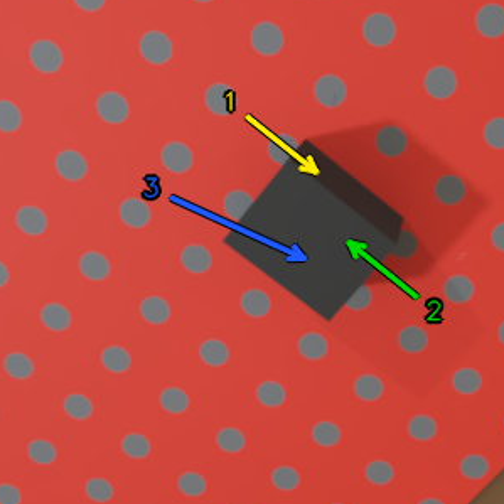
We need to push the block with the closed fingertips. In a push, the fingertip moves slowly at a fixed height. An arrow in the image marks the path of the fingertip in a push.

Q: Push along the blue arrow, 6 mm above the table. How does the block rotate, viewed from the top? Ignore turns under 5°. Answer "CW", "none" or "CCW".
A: CCW
